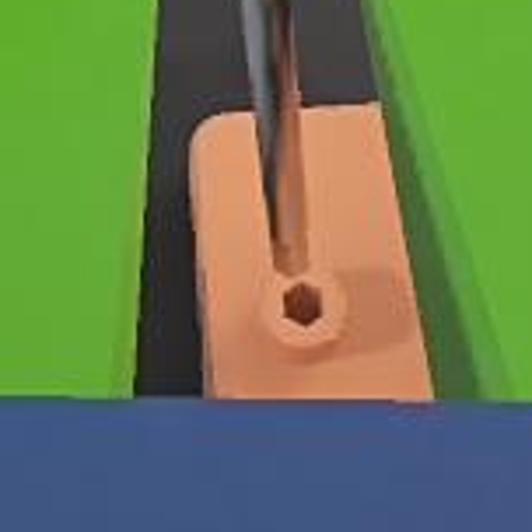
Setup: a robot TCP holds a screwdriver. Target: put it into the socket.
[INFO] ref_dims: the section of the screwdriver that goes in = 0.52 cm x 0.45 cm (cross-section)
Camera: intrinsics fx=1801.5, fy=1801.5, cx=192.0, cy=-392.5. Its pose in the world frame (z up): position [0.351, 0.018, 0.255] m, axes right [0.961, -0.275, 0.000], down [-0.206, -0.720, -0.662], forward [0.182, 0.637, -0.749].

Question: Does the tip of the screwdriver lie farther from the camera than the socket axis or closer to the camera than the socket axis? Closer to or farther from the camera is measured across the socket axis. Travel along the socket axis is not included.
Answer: farther
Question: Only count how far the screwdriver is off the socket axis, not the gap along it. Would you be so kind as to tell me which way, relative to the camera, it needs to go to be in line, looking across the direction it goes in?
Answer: Toward the camera
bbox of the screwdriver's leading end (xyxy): [274, 242, 310, 279]
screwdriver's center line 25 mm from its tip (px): (282,163)
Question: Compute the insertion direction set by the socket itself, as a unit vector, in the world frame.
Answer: [0.00, 0.00, -1.00]
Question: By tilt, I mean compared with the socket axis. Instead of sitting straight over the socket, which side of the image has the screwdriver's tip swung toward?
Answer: Right
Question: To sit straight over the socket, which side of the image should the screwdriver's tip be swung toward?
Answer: Left
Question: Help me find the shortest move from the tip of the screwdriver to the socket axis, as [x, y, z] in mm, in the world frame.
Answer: [1.3, -2.2, 0.0]
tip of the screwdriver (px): (292,261)
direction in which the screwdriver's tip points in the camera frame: [0.09, 0.71, 0.70]
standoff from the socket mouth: 9.8 mm
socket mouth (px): (304,303)
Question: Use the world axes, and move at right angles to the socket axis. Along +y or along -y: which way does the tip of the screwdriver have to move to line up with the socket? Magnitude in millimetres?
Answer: 2.2 mm -y
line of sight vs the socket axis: 21°
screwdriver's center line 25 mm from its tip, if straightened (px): (300,176)
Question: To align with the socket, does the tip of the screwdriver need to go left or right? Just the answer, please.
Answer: right
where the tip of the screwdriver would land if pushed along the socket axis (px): (288,290)
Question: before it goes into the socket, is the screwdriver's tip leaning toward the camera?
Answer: yes
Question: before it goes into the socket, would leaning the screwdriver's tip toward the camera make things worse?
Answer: yes
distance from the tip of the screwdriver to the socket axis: 2.6 mm
